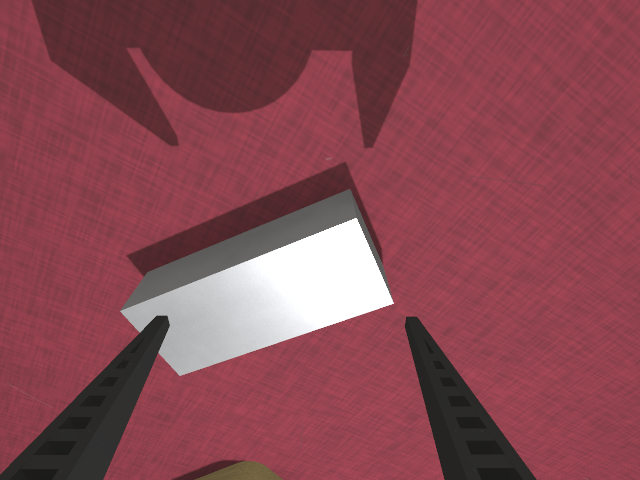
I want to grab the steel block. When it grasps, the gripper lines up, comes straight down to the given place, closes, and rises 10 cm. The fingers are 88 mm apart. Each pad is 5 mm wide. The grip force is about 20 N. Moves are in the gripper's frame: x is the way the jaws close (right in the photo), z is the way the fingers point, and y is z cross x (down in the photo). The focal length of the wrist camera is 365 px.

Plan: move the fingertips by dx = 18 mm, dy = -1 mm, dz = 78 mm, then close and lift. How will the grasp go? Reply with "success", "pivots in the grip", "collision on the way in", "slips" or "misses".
slips

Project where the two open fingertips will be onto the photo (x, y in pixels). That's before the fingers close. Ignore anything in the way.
(249, 222) and (407, 224)

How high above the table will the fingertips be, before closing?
18 mm

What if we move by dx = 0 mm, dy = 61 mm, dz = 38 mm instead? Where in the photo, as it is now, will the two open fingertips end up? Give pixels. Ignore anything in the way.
(214, 358) and (376, 359)

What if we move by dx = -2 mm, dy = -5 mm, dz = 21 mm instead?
(180, 277) and (392, 278)

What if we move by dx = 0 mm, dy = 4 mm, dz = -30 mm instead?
(136, 400) and (424, 400)

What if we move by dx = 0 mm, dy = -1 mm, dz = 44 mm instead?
(200, 255) and (386, 256)
